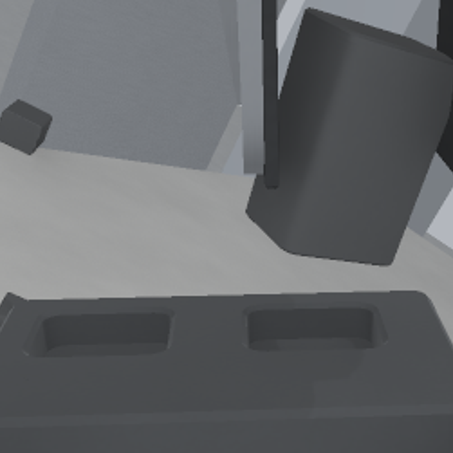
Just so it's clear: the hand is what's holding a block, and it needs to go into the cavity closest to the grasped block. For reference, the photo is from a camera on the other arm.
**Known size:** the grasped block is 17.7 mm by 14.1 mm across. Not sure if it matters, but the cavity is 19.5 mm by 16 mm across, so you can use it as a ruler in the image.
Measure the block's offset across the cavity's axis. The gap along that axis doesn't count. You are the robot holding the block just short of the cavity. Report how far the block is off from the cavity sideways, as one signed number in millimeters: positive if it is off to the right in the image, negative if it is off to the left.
+0.6 mm
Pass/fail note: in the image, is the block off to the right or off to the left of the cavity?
Off to the right
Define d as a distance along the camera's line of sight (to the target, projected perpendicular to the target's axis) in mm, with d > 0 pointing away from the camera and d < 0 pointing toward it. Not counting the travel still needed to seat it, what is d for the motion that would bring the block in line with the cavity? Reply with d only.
5.2
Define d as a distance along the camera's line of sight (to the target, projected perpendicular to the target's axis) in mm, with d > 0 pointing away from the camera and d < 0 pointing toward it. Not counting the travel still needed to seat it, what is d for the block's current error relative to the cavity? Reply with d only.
-5.2
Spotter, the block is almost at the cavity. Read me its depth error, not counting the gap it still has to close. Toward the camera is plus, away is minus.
+5.2 mm
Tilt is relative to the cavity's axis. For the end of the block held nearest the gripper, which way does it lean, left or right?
right
